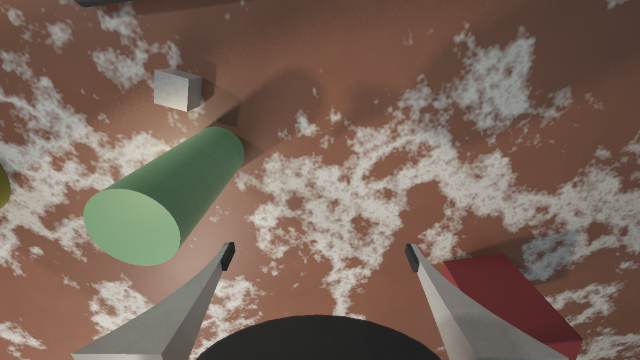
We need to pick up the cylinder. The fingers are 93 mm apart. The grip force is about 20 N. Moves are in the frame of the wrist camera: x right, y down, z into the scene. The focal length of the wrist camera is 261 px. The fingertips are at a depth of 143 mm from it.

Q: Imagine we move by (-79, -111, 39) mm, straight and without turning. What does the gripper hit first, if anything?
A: The cylinder

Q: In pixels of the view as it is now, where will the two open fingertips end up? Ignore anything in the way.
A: (140, 72) and (273, 73)

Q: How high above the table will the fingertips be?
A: 18 mm

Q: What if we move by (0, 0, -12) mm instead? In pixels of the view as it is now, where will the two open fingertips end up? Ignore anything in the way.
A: (227, 252) and (413, 253)

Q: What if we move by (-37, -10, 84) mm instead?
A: (223, 210) and (330, 211)

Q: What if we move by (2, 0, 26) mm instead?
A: (251, 235) and (395, 237)

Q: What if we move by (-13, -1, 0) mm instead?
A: (212, 244) and (382, 245)
